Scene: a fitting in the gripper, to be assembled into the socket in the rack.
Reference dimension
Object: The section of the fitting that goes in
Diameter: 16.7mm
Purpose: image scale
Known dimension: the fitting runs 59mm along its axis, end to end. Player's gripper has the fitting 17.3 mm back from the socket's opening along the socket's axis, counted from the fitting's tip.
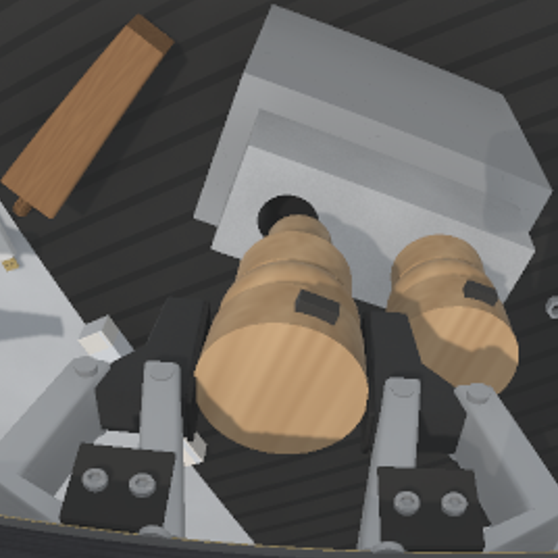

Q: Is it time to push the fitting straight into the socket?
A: Not yet. Shift the fitting 3.8 mm to the left and 4.5 mm away from the viewer. Then guide it straight in.
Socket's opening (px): (288, 222)
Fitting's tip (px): (299, 241)
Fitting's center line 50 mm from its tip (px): (283, 365)
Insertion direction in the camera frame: [0.06, -0.50, 0.86]
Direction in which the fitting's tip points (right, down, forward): [0.06, -0.50, 0.86]
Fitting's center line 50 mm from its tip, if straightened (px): (284, 366)
